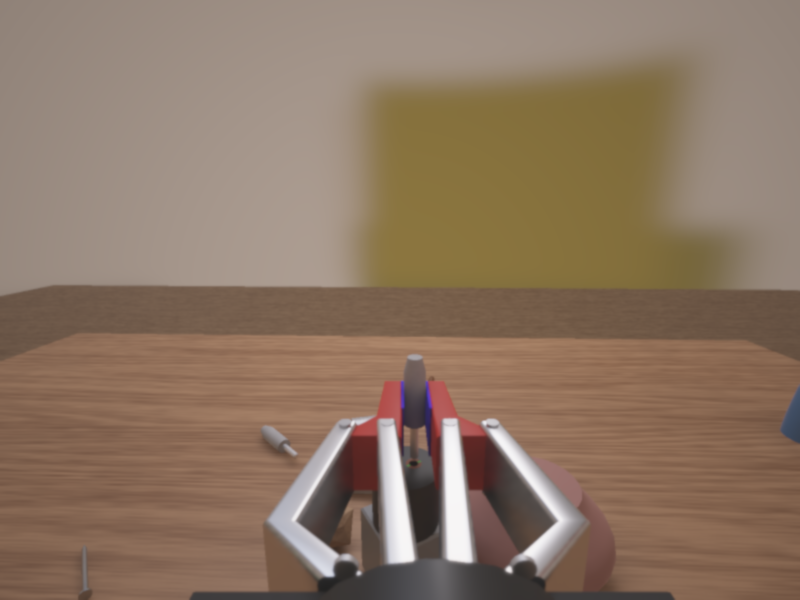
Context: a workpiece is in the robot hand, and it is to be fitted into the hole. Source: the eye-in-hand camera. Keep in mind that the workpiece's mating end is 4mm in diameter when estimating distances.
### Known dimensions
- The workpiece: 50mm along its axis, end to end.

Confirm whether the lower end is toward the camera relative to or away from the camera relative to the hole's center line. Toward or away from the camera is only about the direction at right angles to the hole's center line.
away
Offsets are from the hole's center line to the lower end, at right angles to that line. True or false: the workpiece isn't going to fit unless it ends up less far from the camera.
True
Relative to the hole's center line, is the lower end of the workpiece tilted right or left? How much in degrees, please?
0°
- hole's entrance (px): (413, 463)
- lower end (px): (414, 457)
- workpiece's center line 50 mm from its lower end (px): (414, 357)
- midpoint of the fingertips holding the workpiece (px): (414, 402)
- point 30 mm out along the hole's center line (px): (414, 404)
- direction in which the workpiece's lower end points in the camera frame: [0.00, 0.97, 0.22]
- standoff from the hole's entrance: 1.6 mm
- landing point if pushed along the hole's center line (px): (414, 460)
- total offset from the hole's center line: 2.1 mm
